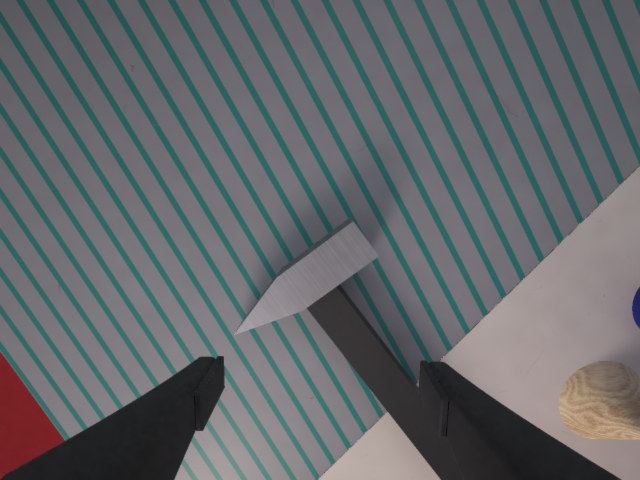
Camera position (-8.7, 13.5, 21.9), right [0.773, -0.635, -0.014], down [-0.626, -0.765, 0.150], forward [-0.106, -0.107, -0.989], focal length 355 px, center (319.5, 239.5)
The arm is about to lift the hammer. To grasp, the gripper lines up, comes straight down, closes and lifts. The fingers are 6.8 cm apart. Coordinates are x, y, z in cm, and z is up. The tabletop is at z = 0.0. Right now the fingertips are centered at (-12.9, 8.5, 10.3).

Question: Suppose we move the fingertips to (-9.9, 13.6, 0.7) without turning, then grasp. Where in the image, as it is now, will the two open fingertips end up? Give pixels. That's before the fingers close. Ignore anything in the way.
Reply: (249, 196) and (364, 198)

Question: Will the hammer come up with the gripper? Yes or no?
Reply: No

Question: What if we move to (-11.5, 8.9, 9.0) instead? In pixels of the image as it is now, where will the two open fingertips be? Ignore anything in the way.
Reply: (254, 327) and (432, 331)

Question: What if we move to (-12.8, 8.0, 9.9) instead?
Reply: (238, 374) and (425, 378)

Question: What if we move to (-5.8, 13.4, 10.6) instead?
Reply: (286, 127) and (508, 130)

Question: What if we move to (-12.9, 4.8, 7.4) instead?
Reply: (298, 398) and (452, 402)
